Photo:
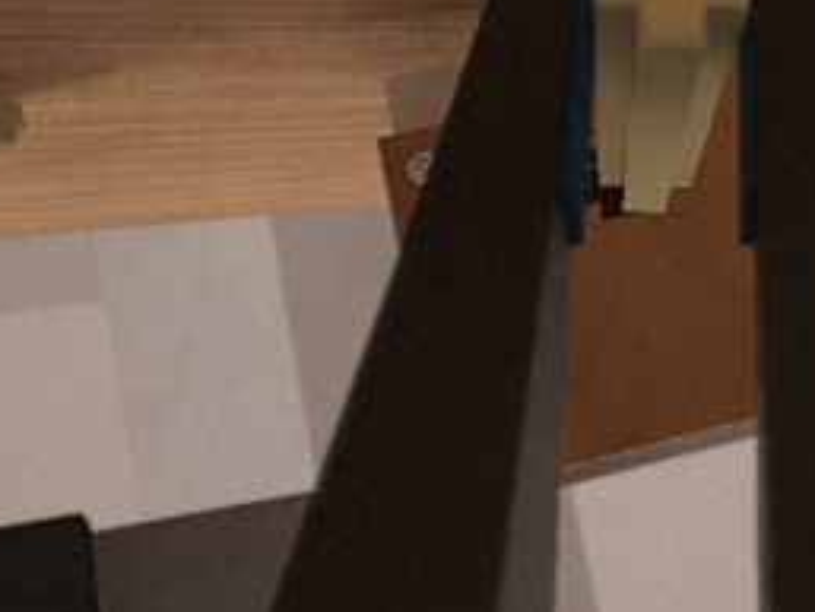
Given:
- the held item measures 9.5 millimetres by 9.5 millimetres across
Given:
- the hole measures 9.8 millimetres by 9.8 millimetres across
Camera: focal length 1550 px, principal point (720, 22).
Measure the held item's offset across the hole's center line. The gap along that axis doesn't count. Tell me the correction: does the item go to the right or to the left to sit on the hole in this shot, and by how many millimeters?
To the left, 4 millimeters
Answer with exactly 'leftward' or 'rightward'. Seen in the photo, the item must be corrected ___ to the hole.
leftward
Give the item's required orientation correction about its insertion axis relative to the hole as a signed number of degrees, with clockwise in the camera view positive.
-14.4°
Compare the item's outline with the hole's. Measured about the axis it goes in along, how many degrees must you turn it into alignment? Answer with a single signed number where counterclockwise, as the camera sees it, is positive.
+14.4 degrees
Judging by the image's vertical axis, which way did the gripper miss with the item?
Down
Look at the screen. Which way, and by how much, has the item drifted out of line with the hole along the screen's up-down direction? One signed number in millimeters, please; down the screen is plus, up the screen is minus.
+6 mm
